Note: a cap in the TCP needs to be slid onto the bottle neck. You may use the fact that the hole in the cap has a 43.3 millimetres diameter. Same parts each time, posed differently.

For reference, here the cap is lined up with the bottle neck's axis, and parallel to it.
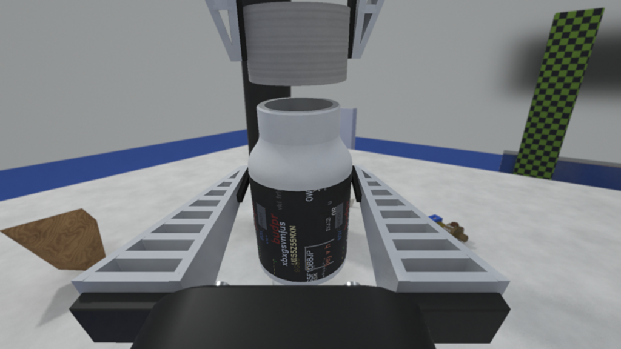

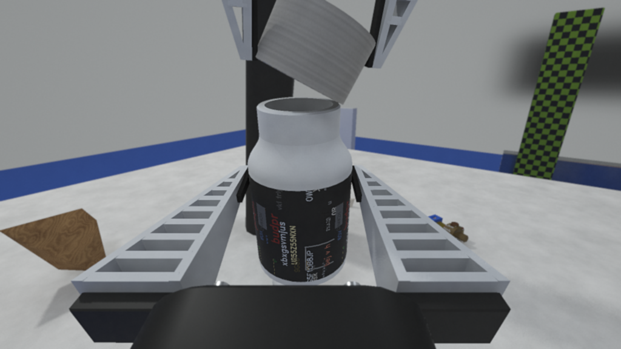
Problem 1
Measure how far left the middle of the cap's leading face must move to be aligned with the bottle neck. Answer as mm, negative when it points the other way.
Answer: 0.7

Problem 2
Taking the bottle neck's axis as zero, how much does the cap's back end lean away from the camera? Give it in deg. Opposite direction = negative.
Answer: 5.9
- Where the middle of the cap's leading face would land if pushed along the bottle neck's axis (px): (300, 105)
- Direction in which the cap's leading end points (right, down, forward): [-0.46, 0.84, 0.28]
